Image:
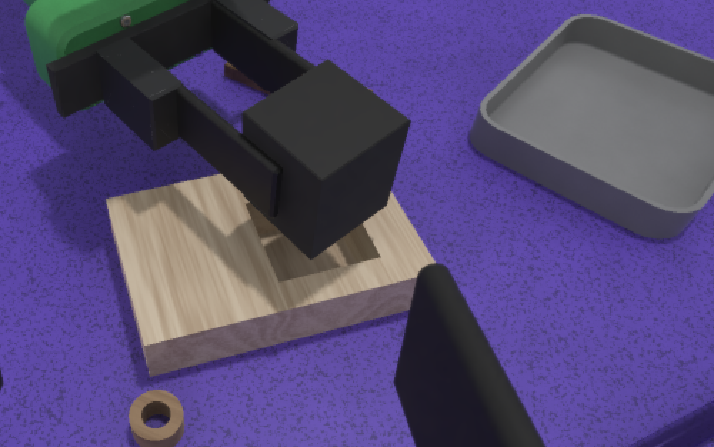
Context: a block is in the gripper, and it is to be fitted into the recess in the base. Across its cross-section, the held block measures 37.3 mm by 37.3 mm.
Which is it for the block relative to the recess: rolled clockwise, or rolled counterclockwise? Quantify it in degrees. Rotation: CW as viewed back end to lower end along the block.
counterclockwise, 22°

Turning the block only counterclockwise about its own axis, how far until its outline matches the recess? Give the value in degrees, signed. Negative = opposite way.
-22

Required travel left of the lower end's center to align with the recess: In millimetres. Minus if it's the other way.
-0.6

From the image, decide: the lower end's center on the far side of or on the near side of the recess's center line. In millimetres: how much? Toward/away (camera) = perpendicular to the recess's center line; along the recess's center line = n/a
far side, 0.9 mm

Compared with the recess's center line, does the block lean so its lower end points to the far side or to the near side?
far side

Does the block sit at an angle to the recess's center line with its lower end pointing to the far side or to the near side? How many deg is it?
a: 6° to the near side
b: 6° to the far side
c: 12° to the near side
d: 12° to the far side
b
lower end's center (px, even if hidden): (314, 201)
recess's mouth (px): (310, 229)
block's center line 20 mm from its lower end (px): (318, 166)
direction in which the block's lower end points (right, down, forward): [0.07, 0.52, 0.85]

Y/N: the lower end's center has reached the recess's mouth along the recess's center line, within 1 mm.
no
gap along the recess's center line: 15.0 mm
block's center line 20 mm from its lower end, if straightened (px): (320, 162)
